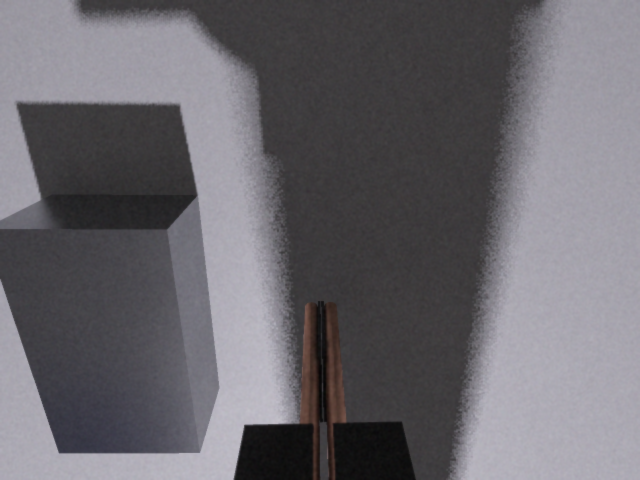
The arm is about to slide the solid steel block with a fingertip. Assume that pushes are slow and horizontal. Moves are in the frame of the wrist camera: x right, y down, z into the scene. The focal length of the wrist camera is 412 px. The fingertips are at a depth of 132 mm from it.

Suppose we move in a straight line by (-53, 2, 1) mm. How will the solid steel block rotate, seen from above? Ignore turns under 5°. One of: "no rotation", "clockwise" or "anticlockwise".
no rotation

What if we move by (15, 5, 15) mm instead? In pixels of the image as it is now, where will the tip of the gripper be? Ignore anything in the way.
(362, 336)
